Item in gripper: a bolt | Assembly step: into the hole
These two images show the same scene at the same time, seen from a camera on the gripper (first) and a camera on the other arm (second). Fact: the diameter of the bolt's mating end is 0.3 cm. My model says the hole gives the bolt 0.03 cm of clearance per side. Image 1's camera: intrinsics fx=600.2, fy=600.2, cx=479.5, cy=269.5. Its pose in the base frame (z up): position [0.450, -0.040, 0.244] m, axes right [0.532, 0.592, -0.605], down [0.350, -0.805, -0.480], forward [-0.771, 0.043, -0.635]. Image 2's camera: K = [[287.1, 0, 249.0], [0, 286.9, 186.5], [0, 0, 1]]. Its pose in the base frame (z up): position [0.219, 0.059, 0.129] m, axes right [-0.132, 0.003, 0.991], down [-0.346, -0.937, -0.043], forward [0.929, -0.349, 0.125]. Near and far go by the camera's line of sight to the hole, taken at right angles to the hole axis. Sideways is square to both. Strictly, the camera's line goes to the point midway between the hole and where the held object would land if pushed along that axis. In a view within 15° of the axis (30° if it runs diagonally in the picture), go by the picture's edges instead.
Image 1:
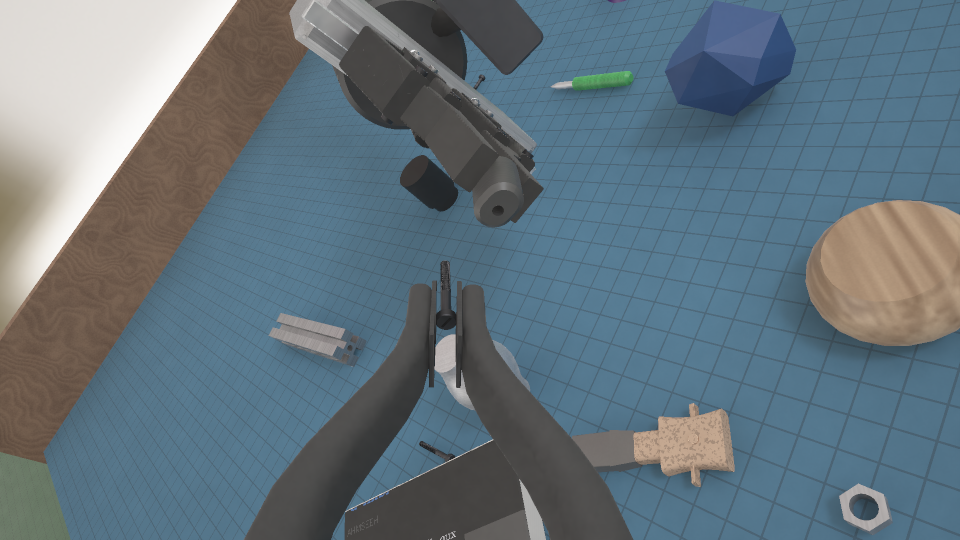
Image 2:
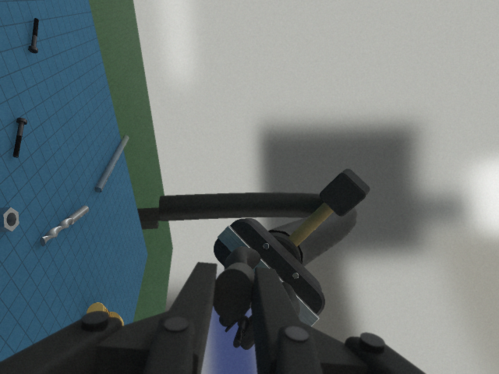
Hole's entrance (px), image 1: (498, 210)
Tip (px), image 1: (445, 263)
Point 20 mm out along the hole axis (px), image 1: (503, 248)
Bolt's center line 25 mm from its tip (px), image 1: (446, 317)
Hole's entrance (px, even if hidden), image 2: (238, 285)
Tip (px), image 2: (236, 344)
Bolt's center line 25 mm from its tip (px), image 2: (243, 322)
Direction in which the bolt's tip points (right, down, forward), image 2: [-0.08, -0.13, -0.99]
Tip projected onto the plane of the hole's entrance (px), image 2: (235, 347)
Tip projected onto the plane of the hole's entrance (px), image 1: (445, 257)
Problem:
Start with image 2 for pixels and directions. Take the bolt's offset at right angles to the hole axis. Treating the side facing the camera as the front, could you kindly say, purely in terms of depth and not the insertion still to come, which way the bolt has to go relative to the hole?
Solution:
Toward the front
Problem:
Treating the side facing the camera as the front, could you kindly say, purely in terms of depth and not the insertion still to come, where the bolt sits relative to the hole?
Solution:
Behind it
